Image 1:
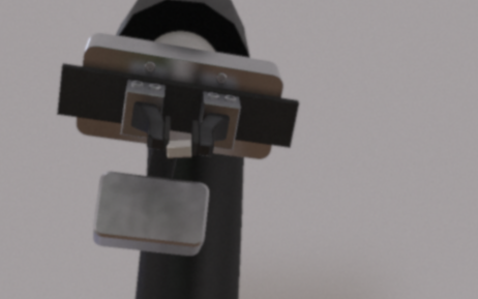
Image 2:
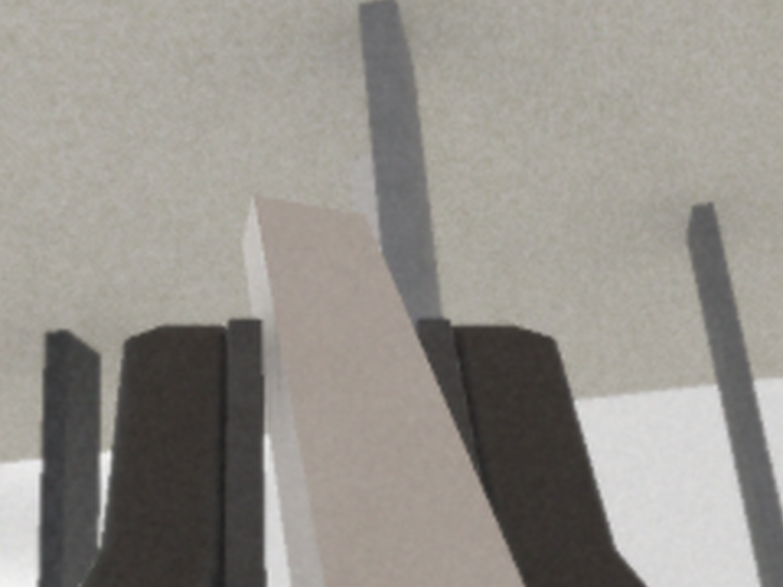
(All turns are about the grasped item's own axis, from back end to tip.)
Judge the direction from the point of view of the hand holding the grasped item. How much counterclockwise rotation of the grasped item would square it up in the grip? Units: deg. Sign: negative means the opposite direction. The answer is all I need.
11
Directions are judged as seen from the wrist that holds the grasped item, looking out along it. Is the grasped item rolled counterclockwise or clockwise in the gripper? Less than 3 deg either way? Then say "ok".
clockwise
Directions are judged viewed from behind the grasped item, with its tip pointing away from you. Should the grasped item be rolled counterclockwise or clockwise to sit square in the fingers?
counterclockwise
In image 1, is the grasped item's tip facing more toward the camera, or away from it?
toward
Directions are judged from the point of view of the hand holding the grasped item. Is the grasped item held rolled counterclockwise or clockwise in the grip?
clockwise
